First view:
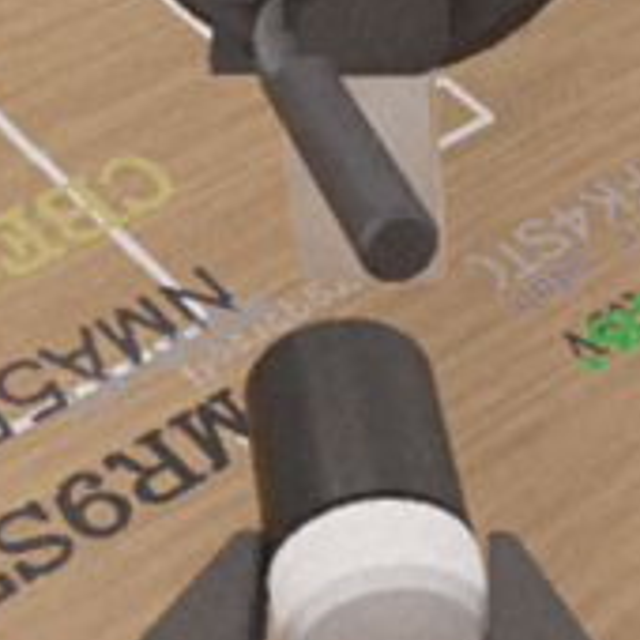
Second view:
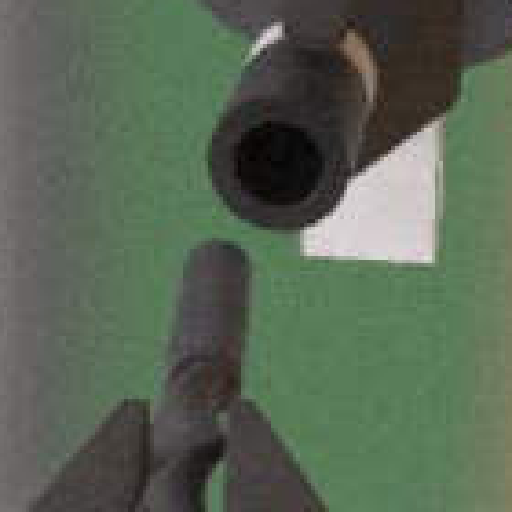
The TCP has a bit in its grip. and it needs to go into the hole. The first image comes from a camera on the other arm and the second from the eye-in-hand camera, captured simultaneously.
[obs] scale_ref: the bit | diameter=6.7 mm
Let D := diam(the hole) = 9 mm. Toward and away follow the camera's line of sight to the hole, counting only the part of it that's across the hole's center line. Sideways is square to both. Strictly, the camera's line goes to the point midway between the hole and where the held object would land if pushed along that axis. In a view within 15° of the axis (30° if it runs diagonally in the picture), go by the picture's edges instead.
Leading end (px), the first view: (401, 249)
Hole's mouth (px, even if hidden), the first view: (339, 392)
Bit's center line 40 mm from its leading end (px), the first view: (276, 43)
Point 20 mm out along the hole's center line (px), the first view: (307, 229)
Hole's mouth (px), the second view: (278, 166)
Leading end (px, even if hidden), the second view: (218, 269)
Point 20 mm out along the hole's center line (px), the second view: (244, 254)
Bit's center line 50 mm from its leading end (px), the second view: (185, 493)
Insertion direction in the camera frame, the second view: [0.13, -0.57, 0.81]
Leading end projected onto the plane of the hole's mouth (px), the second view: (237, 223)
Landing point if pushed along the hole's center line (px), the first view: (423, 338)
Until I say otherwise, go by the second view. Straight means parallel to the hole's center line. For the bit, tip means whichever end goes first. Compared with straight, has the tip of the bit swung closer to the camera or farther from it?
farther
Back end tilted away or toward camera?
toward
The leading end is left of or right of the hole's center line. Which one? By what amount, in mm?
Left, 2 mm
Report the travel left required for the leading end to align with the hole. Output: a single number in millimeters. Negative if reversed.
-2
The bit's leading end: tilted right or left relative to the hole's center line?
Left
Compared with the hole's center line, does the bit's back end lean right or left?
Right
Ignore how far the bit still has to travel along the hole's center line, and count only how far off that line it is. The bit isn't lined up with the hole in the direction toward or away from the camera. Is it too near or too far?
Too far
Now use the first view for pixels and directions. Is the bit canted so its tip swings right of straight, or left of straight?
Right
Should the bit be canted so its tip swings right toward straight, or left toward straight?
Left
